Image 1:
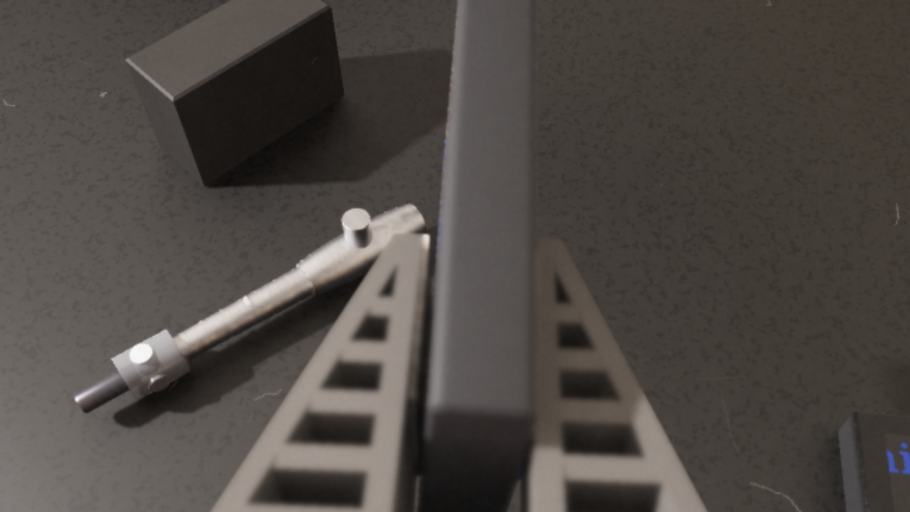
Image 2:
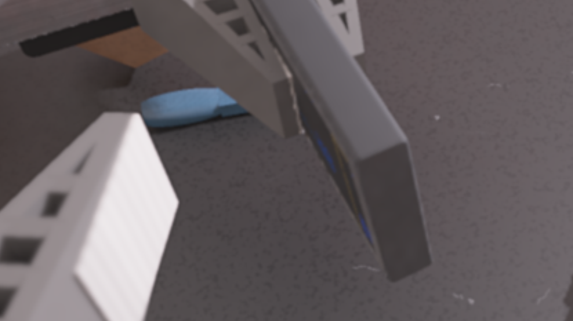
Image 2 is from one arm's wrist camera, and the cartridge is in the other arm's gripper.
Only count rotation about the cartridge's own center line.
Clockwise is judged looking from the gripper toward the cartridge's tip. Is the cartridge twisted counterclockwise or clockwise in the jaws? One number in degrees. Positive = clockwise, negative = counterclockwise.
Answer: 4.6
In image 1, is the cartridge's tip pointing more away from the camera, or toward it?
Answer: away
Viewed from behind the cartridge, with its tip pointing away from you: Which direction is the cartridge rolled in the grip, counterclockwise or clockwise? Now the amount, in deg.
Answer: clockwise, 4.6°
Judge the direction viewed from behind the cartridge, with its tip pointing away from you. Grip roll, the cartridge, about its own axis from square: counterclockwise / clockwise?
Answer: clockwise
